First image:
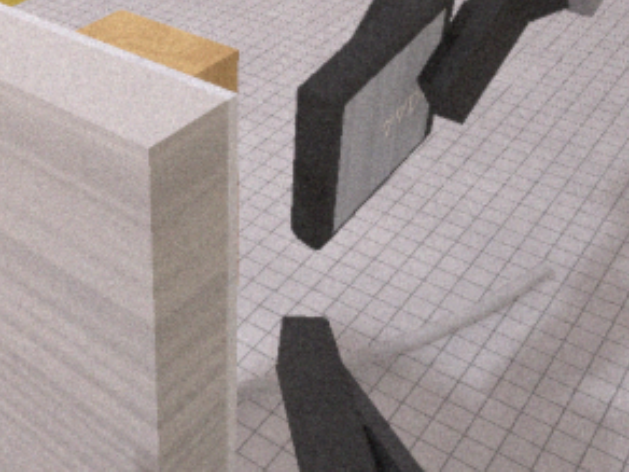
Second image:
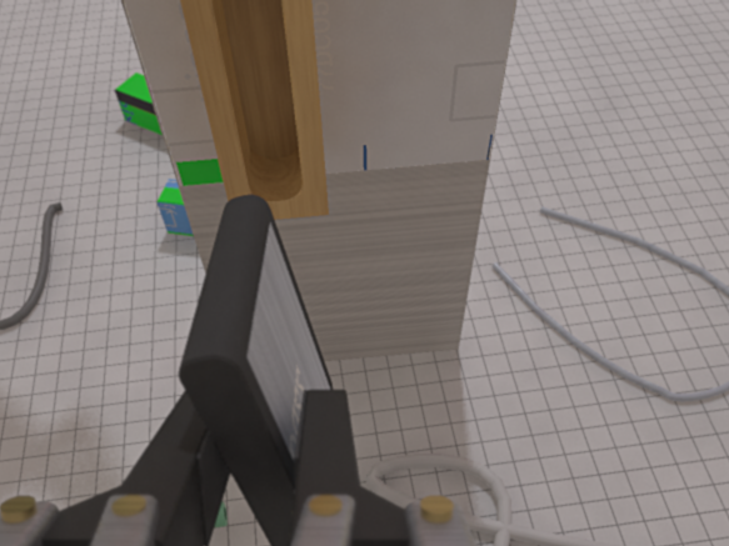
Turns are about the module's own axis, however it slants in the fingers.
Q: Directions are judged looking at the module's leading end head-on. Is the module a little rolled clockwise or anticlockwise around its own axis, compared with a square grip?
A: clockwise
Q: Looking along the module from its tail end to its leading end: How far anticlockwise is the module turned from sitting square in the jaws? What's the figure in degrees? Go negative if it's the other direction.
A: +14
